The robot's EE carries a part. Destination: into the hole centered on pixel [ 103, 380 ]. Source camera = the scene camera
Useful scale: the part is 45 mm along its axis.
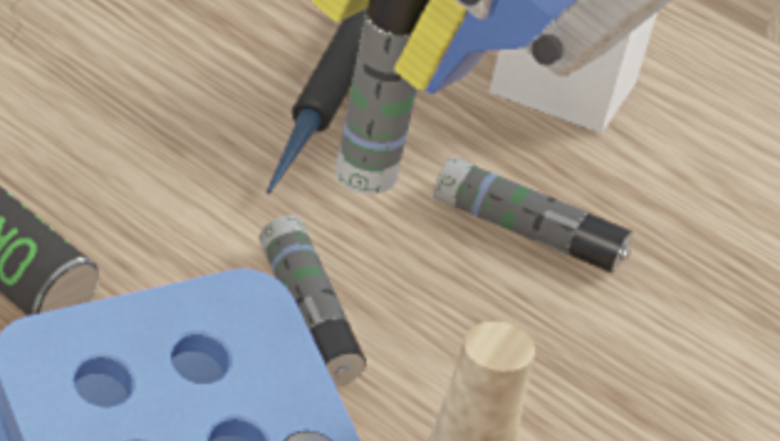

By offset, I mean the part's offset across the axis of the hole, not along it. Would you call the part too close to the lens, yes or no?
No

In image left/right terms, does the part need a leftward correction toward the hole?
Yes

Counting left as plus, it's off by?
-32.8 mm

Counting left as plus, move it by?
32.8 mm

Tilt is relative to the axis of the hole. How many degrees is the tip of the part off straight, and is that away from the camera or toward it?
11°, toward the camera

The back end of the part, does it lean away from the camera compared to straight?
Yes

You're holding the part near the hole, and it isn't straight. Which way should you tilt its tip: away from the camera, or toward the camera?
away

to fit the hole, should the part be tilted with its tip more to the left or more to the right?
left
